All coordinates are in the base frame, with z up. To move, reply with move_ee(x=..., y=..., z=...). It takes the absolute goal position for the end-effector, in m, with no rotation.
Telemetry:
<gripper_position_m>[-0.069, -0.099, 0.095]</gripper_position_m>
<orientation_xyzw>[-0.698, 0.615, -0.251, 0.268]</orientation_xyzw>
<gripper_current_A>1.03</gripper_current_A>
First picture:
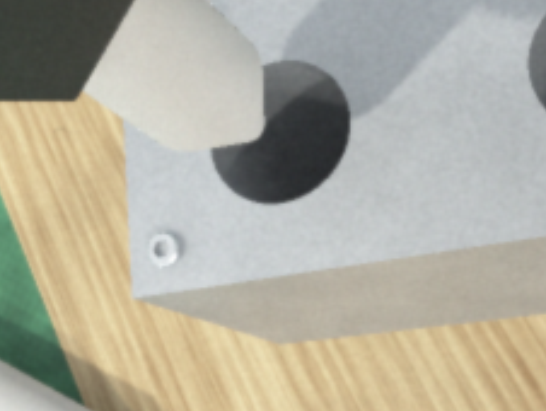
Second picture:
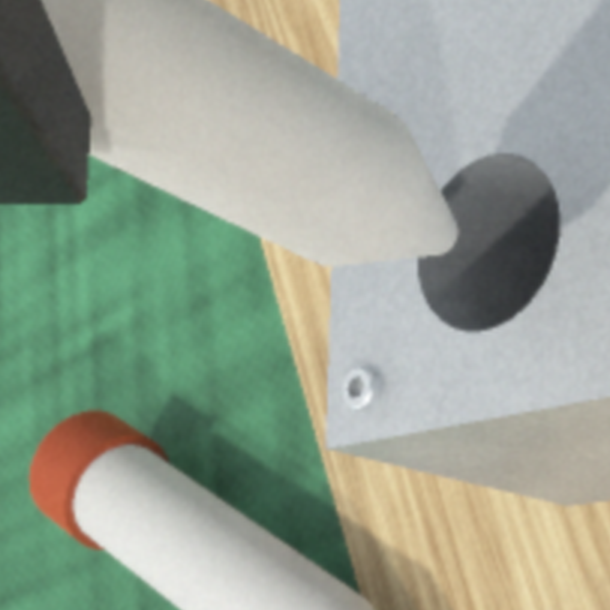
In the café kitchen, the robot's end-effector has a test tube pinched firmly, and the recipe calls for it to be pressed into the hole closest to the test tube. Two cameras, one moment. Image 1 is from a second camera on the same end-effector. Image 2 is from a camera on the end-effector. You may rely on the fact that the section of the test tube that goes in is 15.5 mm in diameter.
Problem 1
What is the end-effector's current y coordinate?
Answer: -0.099 m
